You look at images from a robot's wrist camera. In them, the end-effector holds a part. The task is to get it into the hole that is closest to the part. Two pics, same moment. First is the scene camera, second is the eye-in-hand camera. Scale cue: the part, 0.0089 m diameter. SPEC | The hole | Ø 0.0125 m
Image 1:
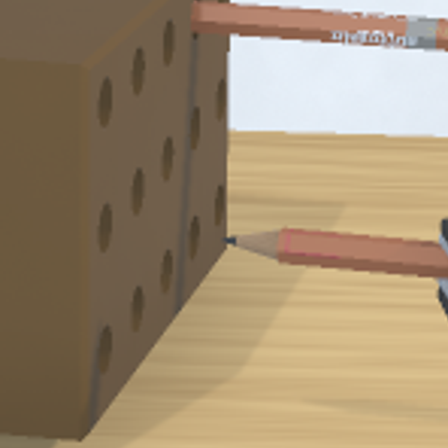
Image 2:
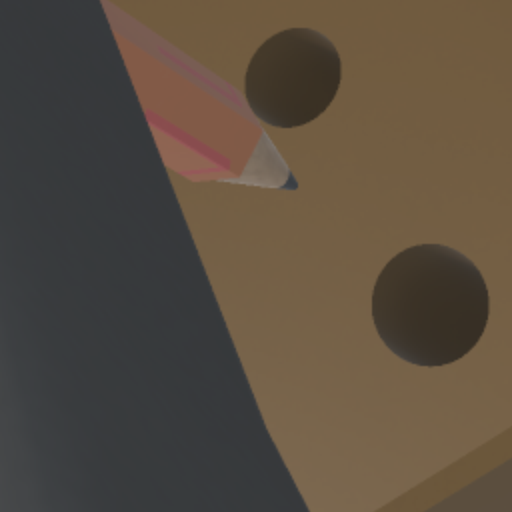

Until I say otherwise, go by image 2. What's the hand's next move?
Shift the part 3.3 mm down in the image. Then push it straight in.
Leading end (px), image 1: x=223, y=239
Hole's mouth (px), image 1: x=105, y=228
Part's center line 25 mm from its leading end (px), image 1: x=323, y=249
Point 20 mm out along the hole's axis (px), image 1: x=185, y=234
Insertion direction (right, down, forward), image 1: [-0.99, -0.08, 0.11]
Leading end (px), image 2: x=293, y=185
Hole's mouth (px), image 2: x=428, y=303
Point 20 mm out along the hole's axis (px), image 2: x=339, y=248
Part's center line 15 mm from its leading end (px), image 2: x=213, y=134
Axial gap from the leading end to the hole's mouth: 28.6 mm
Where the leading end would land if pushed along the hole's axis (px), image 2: x=425, y=271
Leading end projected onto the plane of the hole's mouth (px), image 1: x=108, y=230

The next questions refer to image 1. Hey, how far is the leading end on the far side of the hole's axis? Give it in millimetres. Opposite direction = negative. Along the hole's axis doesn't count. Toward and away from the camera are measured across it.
3.3

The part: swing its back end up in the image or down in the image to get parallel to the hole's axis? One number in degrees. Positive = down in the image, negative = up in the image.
-1

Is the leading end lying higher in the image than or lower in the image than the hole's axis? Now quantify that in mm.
0.5 mm lower

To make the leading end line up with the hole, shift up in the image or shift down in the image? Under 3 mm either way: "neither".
neither
